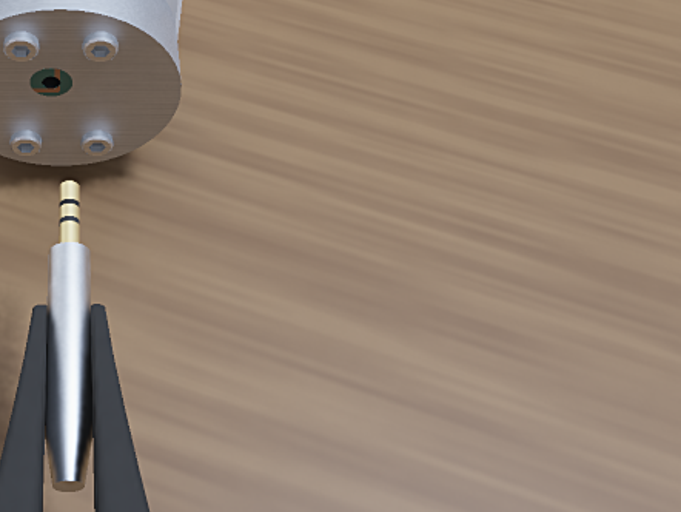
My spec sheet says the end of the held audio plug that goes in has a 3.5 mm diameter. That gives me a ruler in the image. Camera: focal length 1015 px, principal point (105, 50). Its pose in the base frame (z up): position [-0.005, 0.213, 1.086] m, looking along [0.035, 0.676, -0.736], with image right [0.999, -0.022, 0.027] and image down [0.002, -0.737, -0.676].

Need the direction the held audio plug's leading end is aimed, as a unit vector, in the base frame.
[0.00, 1.00, 0.00]
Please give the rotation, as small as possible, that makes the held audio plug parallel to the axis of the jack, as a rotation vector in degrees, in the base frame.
[0, 0, 0]
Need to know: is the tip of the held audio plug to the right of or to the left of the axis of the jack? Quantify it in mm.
3.6 mm right
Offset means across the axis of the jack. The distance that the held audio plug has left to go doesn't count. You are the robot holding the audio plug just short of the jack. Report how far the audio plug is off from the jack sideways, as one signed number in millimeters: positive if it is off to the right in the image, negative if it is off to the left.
+3.6 mm
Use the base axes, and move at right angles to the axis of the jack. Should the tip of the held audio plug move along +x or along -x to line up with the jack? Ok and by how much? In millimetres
3.7 mm -x
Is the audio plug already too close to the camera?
Yes
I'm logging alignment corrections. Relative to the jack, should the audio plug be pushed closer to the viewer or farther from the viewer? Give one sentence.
It should be pushed farther from the viewer.
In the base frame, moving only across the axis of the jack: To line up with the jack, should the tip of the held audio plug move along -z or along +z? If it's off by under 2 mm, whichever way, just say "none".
-z
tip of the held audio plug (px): (69, 184)
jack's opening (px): (51, 82)
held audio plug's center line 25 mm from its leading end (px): (69, 313)
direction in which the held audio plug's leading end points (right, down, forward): [-0.02, -0.73, 0.68]
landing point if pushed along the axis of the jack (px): (69, 61)
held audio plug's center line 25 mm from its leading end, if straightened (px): (69, 313)
